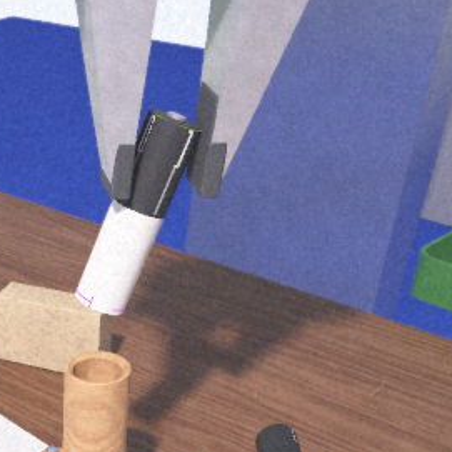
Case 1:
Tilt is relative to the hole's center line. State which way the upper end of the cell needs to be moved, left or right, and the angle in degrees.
Left, 20 degrees
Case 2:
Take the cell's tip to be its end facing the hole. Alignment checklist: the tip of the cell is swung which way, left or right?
left
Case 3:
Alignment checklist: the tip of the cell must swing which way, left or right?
right
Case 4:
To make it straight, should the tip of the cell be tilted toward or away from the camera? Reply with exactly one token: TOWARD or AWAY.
AWAY
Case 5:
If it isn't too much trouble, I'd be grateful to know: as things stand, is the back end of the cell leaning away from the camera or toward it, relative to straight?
Away
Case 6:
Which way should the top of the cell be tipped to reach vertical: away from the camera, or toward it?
toward
